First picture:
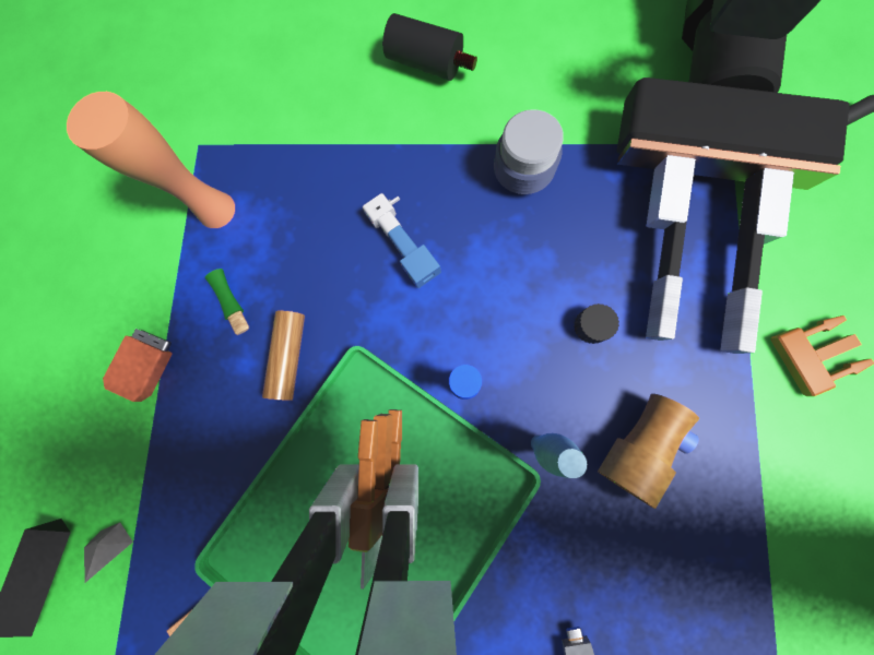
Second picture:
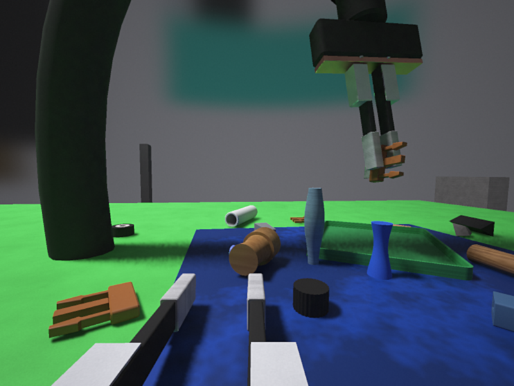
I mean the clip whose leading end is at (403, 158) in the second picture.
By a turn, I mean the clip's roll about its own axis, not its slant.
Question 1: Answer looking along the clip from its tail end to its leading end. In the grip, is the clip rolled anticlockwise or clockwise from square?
anticlockwise
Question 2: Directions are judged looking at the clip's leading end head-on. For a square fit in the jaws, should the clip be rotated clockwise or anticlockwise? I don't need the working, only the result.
anticlockwise
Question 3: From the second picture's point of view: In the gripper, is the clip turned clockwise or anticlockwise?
clockwise
